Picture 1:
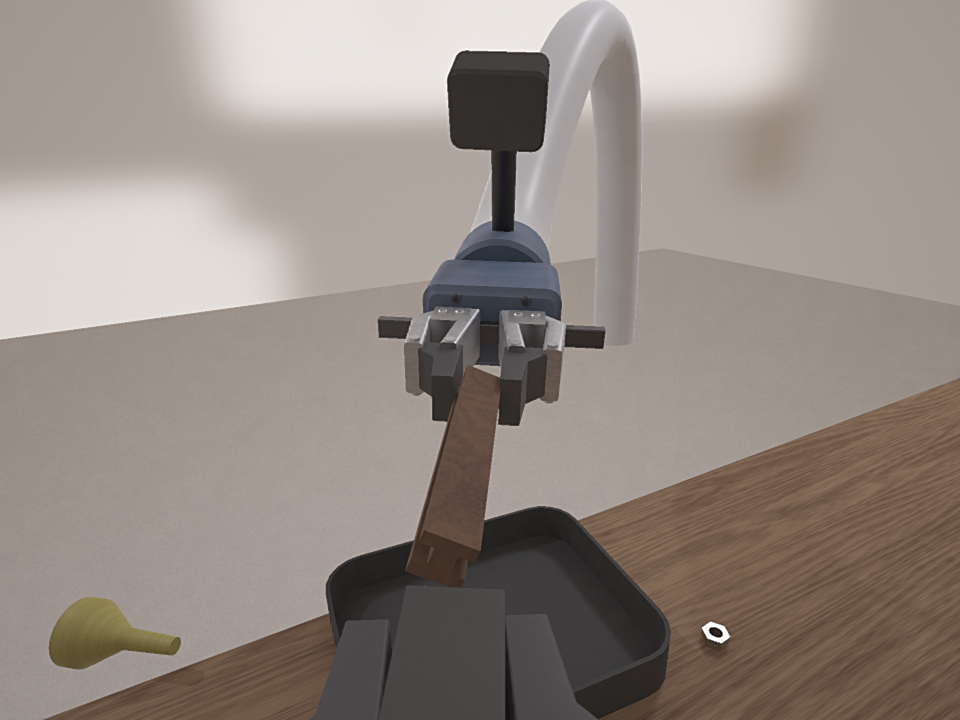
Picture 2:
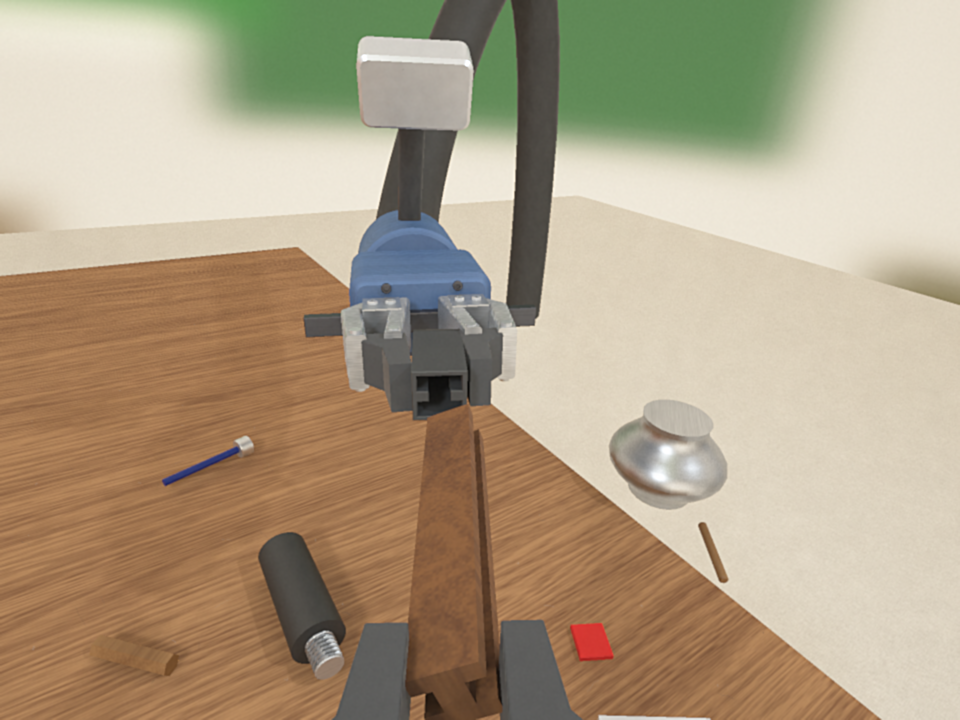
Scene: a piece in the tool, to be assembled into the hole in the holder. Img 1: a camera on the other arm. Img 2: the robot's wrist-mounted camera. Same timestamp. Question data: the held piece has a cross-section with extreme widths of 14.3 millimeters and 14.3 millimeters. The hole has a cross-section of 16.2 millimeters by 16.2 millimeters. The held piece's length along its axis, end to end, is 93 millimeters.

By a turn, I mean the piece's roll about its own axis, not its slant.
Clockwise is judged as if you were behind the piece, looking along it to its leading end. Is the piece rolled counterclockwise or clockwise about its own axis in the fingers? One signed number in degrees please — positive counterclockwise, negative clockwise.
21
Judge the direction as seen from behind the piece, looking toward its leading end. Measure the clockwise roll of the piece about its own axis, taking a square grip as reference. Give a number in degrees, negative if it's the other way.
-21
